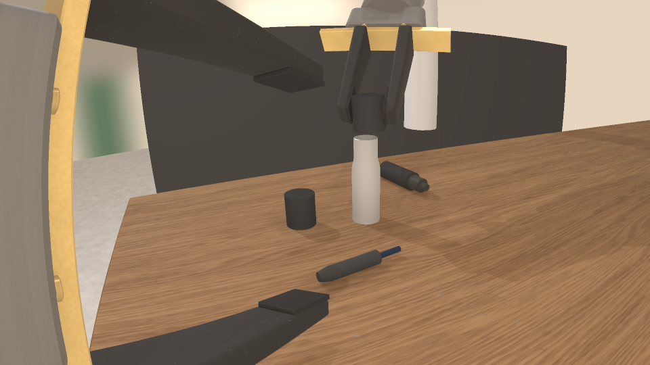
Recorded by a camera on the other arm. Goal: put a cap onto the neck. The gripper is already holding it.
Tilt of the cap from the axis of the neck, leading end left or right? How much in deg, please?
Right, 2°
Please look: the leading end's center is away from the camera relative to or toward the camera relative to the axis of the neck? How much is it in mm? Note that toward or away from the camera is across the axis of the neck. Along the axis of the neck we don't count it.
Can't tell exactly from this view: somewhere between 7 mm toward and 8 mm away. A closer look or another angle would help.
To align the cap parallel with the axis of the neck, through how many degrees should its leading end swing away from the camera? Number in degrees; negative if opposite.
0
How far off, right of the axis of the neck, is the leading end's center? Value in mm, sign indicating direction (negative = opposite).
+3
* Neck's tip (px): [365, 137]
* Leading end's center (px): [369, 129]
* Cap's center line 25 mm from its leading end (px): [367, 95]
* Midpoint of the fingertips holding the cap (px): [366, 116]
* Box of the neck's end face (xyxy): [353, 134, 377, 140]
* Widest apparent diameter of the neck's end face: 24 px
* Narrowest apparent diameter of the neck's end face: 5 px
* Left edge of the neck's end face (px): [353, 137]
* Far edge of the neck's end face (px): [365, 134]
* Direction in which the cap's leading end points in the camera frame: [0.07, 0.94, 0.33]
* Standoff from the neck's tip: 6 mm
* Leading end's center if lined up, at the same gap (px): [365, 128]
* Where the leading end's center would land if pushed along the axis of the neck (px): [369, 138]
